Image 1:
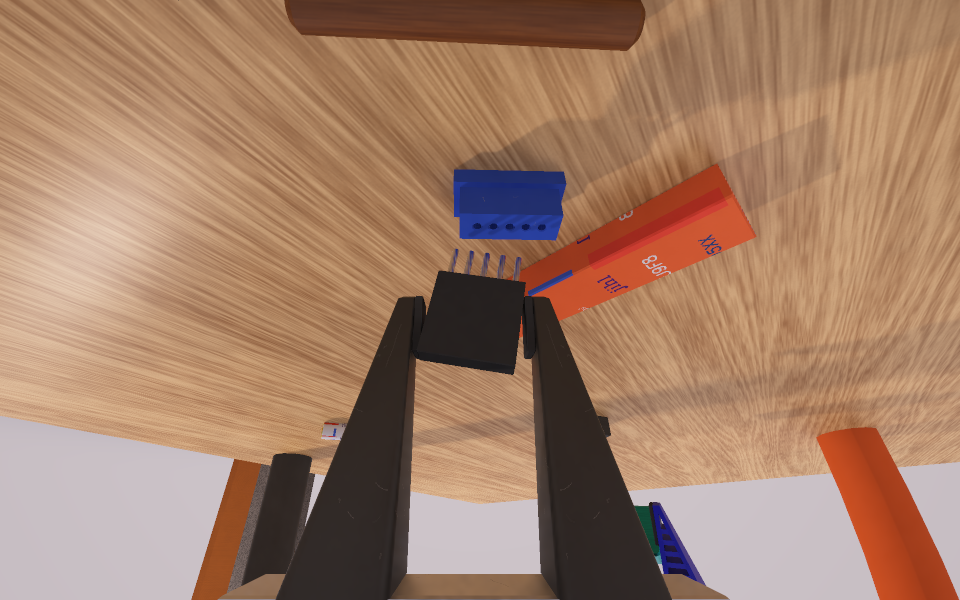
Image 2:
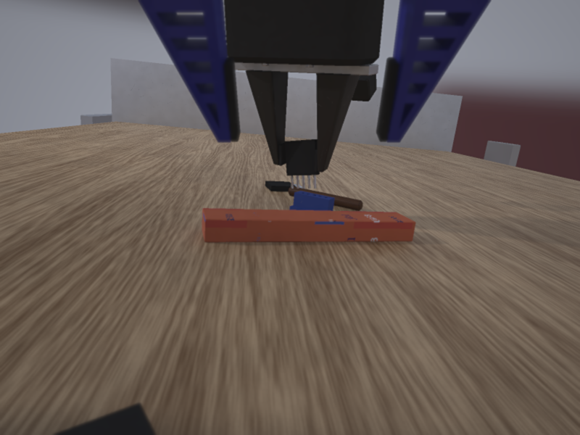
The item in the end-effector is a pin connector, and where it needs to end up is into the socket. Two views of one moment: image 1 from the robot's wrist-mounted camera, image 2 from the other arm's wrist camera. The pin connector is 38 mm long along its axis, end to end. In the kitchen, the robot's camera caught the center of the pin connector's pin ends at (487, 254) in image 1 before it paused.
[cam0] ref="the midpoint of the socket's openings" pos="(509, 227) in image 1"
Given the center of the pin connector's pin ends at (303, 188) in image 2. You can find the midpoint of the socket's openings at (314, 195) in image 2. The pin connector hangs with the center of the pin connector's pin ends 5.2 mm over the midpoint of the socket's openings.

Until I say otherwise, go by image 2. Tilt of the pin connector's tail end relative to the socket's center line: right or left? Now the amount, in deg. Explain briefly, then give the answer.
Tip at (303, 188)
30 mm back along its center line: (301, 150)
If it were straight, that would be at (307, 151)
The difference has a component of 6.1 px left
At about 1.27 px/mm, that's 6.1 / 1.27 = 4.8 mm
Its tail end leans asin(4.8 / 30) = 9° that way, so its tip points right
Answer: left, 9°
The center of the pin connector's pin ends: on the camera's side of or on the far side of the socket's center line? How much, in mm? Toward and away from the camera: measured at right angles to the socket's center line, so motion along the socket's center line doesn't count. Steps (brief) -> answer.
Image 2: tip at (303, 188), socket at (314, 195)
Image 1: tip at (487, 254), socket at (509, 227)
Let g be the gap along the axis, d the offset away from image 2's camera, and s the offset to the right in image 2
s ≈ -9.2 mm
In image 2 it looks 4.4 mm out along the axis: 0.98 g + 0.2 d = 4.4
In image 1 it looks 7.9 mm out along the axis: 0.72 g - 0.66 d - 0.2 s = 7.9
Solving: g = 5.2 mm, d = -3.5 mm
Answer: camera's side, 3.5 mm
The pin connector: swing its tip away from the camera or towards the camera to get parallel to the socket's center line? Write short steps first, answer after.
If it were straight, the pin connector would be seen about 79° from end-on
It's seen about 84° from end-on
Its tail end leans 84 - 79 = 5° away from the camera, so its tip points towards the camera
Answer: away
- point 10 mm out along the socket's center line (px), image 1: (511, 252)
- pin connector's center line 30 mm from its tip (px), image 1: (470, 336)
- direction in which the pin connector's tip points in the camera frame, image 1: [0.17, -0.83, 0.54]
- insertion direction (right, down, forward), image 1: [-0.01, -0.84, 0.54]
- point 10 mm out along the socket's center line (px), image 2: (315, 183)
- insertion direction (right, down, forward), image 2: [-0.09, 0.96, 0.26]
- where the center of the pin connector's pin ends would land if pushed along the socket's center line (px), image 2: (303, 194)
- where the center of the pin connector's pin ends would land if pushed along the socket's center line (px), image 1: (486, 242)
